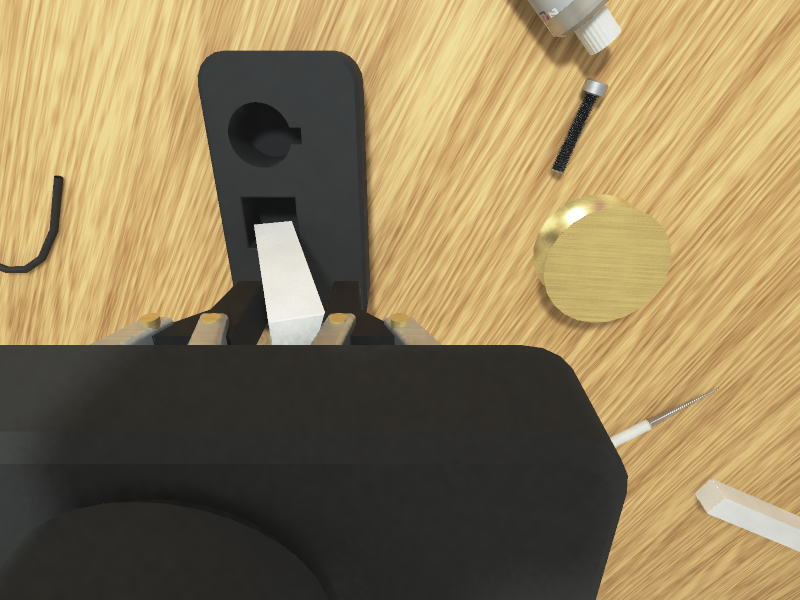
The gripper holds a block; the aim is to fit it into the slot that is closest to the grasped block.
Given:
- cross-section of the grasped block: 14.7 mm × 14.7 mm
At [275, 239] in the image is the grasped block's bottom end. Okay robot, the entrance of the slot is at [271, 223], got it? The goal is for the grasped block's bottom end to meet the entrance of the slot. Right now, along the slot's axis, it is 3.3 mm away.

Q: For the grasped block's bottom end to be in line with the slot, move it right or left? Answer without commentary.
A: Left
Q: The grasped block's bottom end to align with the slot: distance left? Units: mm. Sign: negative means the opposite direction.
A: 1.7
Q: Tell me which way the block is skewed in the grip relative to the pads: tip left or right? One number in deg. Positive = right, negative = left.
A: -18
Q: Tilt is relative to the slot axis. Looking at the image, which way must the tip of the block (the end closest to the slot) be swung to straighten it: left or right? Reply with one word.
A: right
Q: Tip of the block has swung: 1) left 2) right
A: 1
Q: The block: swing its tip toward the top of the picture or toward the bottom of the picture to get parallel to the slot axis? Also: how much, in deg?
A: 0 deg
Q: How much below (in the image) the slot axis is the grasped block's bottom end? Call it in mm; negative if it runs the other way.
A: 5.8
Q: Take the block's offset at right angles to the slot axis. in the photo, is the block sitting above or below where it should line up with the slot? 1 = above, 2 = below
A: 2
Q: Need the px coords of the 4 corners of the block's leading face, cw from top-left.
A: [253, 224], [291, 220], [295, 254], [258, 258]
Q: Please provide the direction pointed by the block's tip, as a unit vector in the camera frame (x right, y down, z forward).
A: [-0.30, -0.44, 0.84]
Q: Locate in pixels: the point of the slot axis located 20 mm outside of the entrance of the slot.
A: [258, 241]
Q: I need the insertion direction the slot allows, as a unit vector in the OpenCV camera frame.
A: [0.00, -0.45, 0.89]
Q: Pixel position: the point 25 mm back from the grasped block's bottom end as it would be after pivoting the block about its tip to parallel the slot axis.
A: [258, 264]
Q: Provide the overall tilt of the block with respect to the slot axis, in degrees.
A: 18
